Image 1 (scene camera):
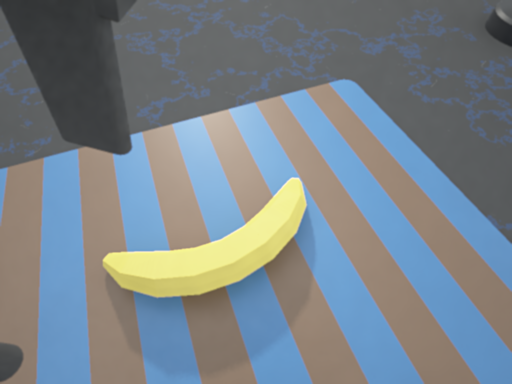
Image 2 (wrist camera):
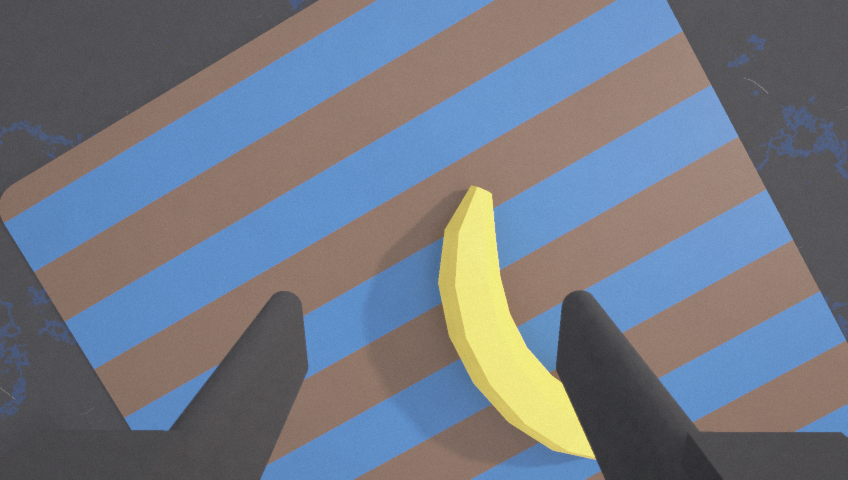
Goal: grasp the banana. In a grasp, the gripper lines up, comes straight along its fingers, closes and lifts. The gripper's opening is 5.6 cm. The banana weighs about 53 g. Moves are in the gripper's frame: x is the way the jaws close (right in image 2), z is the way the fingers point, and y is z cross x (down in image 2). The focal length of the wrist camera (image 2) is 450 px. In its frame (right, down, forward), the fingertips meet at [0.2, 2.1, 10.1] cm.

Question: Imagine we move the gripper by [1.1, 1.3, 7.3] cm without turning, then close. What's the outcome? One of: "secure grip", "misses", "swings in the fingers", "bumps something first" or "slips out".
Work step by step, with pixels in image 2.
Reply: Open fingertips: [386, 266] and [531, 266]
Their height above the table: 2.7 cm
Way in: clear.
Between the pads: nothing. They close 0.2 cm short of it.
Answer: misses

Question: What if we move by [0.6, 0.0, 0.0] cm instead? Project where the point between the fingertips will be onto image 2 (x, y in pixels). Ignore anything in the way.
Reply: [458, 331]

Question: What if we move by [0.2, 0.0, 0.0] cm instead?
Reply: [439, 333]

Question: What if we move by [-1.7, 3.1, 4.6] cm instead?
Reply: [383, 345]

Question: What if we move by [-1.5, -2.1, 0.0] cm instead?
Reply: [358, 245]
